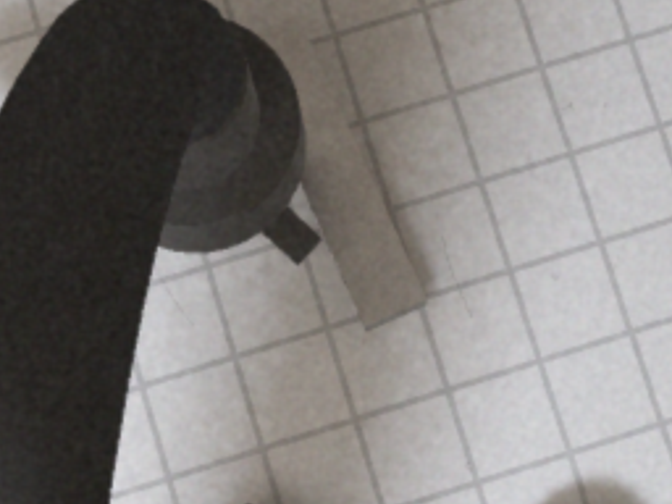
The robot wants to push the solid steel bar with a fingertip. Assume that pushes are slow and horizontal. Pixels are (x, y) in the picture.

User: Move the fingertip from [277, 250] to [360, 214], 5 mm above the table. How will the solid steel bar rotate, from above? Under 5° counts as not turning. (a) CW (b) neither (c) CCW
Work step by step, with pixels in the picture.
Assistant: In the picture, it goes mostly right.
The center of mass is at [331, 172].
The push's line passes below the center of mass.
Pushing right, below the center of mass, turns it counterclockwise.
Answer: c
